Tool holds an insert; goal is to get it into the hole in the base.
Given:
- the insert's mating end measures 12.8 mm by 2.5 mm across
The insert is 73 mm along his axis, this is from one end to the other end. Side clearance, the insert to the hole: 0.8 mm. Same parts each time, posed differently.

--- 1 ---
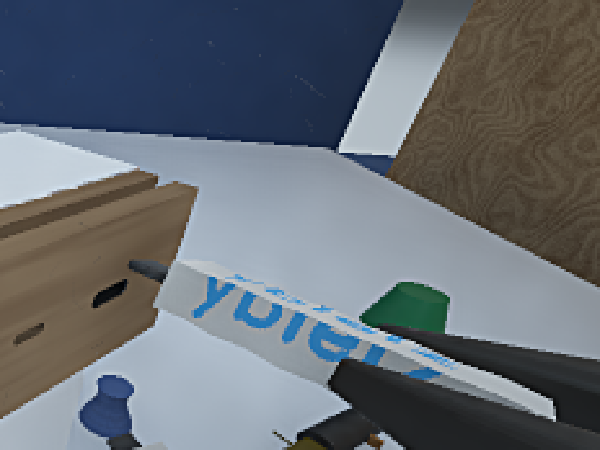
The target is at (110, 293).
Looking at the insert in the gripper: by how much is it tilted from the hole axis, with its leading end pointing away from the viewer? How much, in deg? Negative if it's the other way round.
2
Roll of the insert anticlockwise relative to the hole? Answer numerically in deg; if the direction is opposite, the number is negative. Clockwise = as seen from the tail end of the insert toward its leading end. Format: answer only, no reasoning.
-16
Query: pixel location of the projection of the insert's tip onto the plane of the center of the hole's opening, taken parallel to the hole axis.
(134, 261)

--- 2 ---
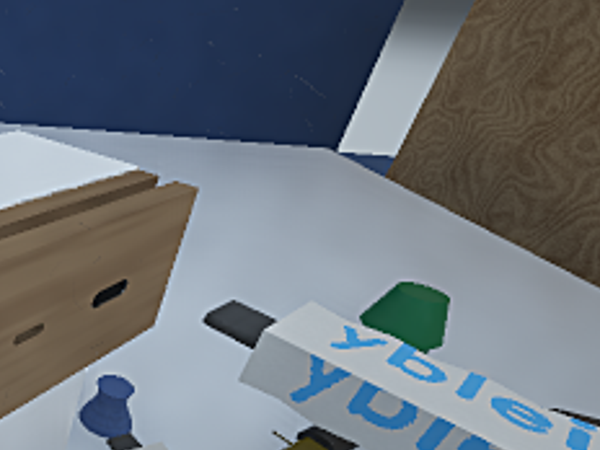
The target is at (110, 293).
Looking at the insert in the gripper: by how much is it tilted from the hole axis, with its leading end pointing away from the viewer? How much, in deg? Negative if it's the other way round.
1
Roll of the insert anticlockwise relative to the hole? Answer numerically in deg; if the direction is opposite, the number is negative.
-2
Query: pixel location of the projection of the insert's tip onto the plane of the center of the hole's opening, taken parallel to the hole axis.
(107, 262)
